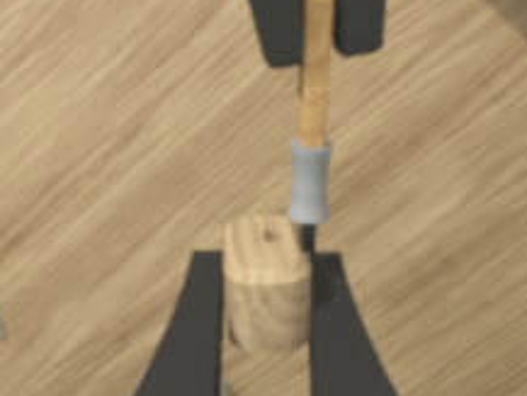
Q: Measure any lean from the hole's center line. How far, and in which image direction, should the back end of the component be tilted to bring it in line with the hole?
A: 3° to the left
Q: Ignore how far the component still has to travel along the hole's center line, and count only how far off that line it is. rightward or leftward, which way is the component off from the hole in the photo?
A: rightward
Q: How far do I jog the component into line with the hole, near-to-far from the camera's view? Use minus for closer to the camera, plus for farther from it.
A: +6.4 mm
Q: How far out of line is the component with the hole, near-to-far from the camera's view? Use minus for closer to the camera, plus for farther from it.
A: -6.4 mm
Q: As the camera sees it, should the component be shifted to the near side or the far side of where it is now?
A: the far side
